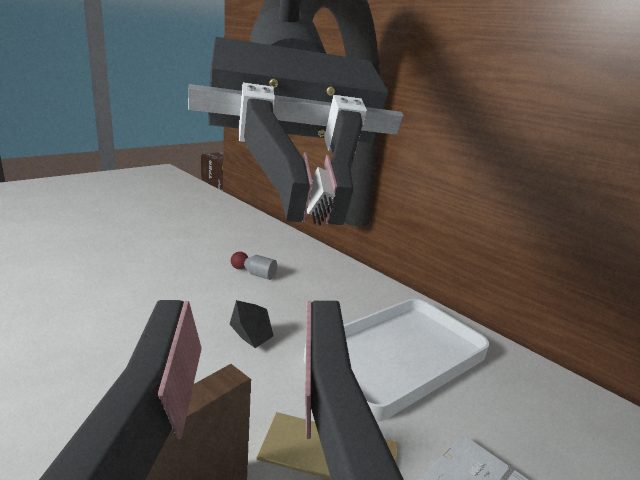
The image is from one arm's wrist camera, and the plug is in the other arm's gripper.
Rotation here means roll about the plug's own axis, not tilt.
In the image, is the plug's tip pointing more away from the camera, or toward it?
Toward
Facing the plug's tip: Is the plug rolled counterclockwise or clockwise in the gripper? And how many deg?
Clockwise, 19.4°
